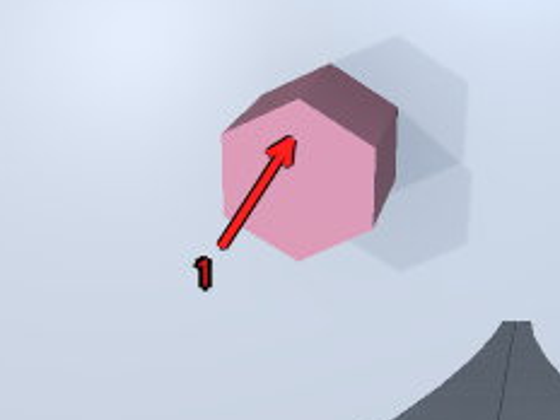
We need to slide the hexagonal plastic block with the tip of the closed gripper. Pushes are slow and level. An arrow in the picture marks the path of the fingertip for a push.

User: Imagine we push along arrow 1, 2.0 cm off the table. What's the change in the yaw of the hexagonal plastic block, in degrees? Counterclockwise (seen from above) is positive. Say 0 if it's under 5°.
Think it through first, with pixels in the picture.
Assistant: The push goes from (222, 244) to (289, 141).
In the picture, it goes mostly up.
The center of mass is at (314, 159).
The push's line passes left of the center of mass.
Pushing up, left of the center of mass, turns it clockwise.
Answer: -51
